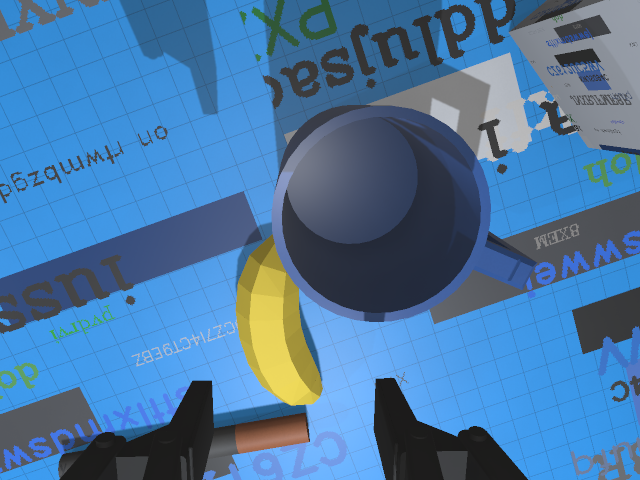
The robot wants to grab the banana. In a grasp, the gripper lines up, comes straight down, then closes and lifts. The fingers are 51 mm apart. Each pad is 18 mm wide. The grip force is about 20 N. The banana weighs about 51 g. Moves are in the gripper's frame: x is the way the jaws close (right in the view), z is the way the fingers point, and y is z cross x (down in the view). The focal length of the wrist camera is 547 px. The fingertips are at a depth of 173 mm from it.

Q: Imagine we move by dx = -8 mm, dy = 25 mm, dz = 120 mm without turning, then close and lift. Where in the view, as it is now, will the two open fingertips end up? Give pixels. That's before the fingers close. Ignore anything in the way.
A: [232, 329] and [327, 328]

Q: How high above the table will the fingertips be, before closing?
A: 10 mm

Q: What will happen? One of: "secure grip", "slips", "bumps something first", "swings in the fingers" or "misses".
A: secure grip

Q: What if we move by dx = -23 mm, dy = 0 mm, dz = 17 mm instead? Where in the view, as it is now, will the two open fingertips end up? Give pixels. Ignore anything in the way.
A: [153, 380] and [301, 378]

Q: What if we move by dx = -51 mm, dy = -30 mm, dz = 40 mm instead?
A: [86, 277] and [225, 277]

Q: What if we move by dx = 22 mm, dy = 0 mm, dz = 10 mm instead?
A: [285, 390] and [436, 389]

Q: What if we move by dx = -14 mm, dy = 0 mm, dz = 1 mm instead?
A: [168, 405] and [329, 403]
